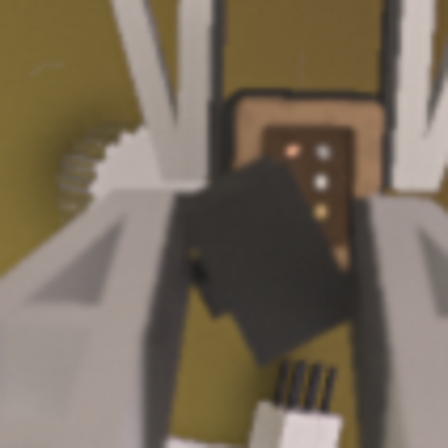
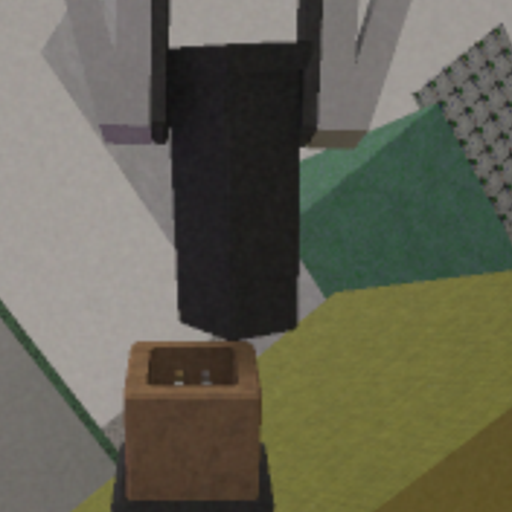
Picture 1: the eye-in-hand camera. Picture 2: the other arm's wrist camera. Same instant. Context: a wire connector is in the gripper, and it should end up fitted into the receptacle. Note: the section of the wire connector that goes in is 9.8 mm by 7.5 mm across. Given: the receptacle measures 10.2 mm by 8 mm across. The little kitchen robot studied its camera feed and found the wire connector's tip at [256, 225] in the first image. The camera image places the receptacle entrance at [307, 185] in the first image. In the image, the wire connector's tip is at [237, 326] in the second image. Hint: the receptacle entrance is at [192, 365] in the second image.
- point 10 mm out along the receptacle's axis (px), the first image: [313, 187]
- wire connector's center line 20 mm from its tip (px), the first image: [270, 260]
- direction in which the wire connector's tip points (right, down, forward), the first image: [-0.02, -0.15, 0.99]
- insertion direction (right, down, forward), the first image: [0.01, -0.07, 1.00]
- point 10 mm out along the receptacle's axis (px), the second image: [192, 252]
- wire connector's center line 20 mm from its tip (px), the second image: [232, 82]
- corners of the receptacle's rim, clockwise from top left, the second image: [150, 346], [234, 346], [239, 386], [146, 386]
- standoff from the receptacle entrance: 2.6 mm
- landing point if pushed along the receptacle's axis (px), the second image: [236, 353]
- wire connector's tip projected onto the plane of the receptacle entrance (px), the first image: [256, 224]
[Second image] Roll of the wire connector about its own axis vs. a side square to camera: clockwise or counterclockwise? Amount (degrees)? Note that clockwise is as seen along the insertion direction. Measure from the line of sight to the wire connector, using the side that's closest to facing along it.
counterclockwise, 32 degrees
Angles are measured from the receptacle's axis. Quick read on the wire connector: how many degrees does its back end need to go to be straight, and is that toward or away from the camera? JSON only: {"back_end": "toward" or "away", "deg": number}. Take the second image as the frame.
{"back_end": "toward", "deg": 5}
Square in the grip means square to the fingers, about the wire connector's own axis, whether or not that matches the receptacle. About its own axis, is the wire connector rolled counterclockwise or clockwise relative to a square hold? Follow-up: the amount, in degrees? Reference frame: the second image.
counterclockwise, 30 degrees
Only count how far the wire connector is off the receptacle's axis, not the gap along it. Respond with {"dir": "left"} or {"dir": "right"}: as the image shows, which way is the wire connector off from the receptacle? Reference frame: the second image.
{"dir": "right"}
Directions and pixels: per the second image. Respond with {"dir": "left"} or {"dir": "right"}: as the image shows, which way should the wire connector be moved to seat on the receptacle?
{"dir": "left"}
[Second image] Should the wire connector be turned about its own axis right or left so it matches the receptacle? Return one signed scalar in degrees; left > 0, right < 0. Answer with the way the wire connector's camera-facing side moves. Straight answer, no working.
30
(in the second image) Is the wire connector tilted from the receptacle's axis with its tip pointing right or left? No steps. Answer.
right
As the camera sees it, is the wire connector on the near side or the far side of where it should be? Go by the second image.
the far side
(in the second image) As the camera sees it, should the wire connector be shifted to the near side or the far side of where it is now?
the near side
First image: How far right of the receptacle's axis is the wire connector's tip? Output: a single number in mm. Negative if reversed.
-4.2
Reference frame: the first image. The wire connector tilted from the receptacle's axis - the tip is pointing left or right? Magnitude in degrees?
left, 2 degrees
